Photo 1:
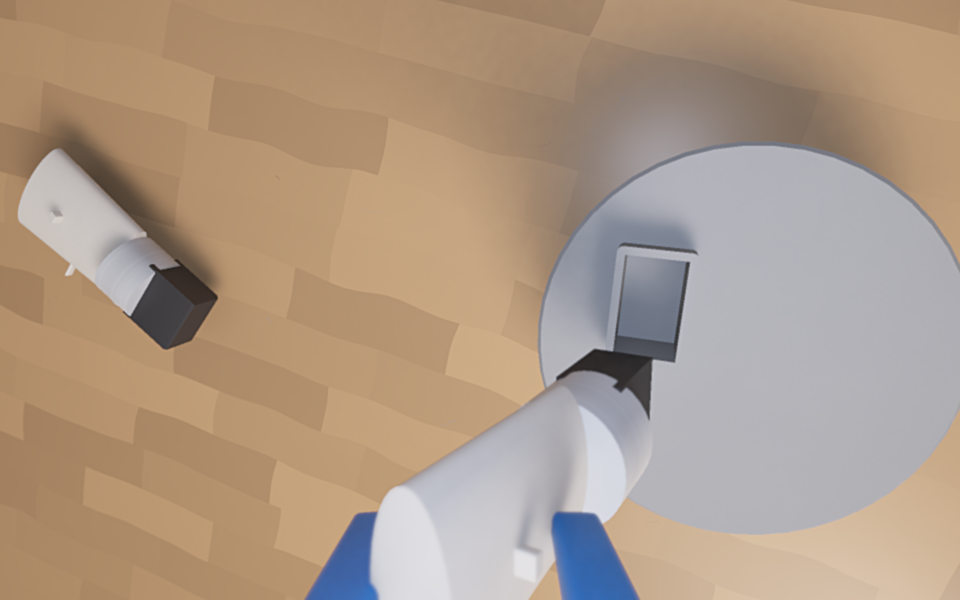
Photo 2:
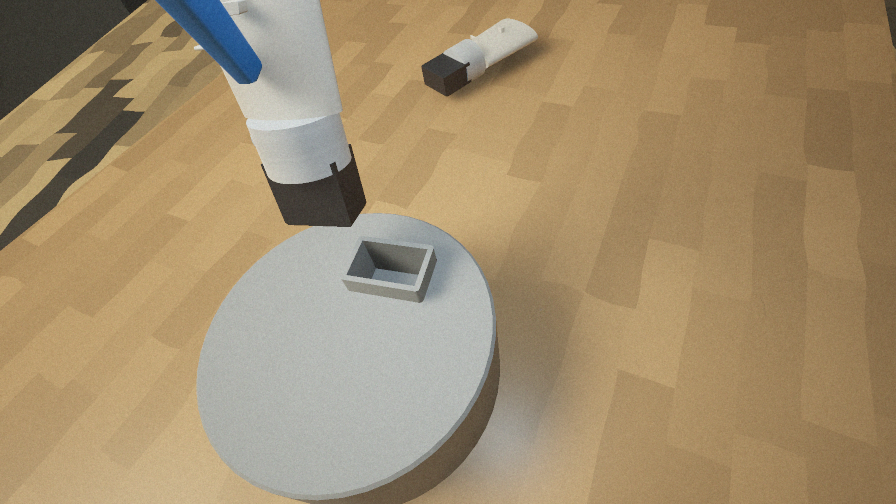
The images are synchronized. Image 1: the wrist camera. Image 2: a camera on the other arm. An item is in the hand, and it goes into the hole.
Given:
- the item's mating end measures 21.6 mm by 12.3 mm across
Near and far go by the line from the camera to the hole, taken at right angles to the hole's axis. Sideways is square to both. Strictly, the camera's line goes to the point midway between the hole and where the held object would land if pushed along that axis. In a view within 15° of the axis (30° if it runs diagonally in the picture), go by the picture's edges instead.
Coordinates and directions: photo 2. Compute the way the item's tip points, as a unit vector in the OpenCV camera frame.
[0.11, 0.78, 0.61]
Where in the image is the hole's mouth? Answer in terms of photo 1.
(650, 309)
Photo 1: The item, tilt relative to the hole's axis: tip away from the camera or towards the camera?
Towards
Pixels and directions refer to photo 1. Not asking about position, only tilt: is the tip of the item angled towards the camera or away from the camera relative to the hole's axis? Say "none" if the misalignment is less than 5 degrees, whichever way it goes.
none
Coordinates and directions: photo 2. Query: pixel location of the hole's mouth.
(387, 262)
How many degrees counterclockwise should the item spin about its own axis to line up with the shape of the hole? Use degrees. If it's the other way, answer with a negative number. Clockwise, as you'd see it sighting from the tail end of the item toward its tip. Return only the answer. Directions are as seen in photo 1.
-5
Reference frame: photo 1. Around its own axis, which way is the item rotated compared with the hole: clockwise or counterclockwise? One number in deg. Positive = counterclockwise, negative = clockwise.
5
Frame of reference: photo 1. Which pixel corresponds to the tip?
(622, 400)
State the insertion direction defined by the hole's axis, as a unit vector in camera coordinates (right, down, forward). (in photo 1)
[0.26, -0.21, 0.94]
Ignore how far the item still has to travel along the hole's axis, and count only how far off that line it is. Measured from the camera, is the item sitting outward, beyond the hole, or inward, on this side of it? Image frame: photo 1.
Outward
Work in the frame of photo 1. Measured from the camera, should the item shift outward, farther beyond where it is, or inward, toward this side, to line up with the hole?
Inward
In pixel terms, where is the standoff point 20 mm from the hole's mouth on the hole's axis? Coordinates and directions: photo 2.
(369, 222)
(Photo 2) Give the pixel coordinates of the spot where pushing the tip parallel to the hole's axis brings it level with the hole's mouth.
(345, 247)
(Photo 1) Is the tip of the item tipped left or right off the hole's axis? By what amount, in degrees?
15 degrees right
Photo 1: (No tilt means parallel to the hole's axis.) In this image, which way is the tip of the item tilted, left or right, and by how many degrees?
Right, 15 degrees
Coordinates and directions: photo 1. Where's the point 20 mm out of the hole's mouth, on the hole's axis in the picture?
(648, 331)
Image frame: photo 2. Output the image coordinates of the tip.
(327, 215)
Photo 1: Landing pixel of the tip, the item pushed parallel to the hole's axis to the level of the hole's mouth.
(627, 375)
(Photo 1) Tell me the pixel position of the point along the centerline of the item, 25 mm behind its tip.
(575, 448)
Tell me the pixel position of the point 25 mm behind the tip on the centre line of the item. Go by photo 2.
(300, 137)
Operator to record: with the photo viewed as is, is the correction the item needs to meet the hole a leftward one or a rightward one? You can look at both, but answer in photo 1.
Rightward
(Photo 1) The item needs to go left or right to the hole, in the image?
Right
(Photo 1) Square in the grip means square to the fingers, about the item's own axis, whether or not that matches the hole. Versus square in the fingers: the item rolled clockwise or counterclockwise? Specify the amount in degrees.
1 degree counterclockwise
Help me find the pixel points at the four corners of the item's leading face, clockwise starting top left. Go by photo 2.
(306, 204), (365, 205), (350, 227), (288, 225)
